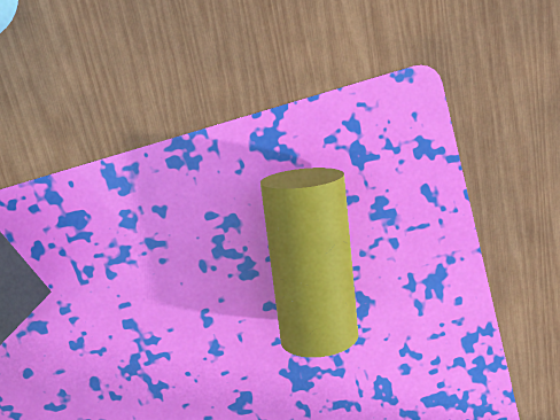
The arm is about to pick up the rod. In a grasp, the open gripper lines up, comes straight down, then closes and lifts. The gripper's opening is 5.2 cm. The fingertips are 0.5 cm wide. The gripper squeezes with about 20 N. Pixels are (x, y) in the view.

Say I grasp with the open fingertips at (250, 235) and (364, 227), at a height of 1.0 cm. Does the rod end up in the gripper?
Yes.
